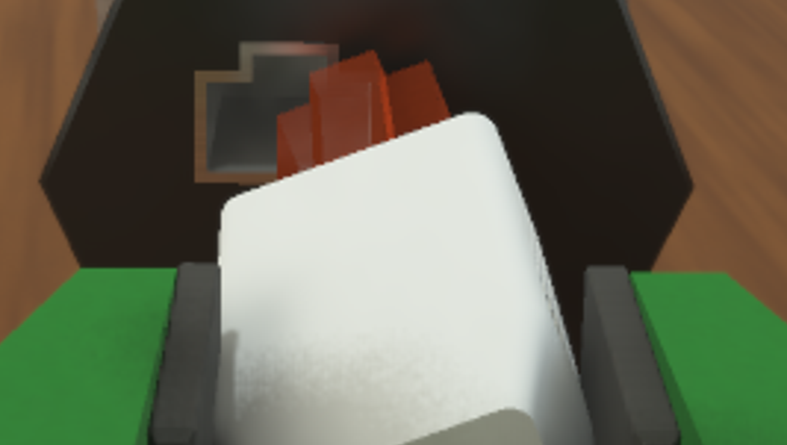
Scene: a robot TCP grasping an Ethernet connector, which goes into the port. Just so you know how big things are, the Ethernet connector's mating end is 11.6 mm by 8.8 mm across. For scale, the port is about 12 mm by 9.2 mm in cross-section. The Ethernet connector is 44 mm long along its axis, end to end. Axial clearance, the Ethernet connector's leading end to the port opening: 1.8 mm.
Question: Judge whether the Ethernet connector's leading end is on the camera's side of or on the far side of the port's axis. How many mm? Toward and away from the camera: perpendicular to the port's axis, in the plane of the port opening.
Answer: 1 mm to the camera's side
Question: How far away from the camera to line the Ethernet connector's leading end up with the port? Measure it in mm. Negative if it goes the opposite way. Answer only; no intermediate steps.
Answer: 1
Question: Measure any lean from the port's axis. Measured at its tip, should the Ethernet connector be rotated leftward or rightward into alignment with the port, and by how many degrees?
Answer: Rightward, 2°
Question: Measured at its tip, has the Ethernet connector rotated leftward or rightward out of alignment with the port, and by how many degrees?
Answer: Leftward, 2°
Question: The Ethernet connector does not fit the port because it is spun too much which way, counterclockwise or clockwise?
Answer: counterclockwise
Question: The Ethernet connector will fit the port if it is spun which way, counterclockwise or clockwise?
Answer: clockwise
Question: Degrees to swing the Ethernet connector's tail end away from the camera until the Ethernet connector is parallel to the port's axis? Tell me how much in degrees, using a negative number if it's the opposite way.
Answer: -3
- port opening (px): [289, 128]
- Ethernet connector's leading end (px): [368, 125]
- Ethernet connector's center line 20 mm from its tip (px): [385, 267]
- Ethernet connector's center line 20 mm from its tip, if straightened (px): [372, 252]
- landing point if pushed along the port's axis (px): [367, 115]
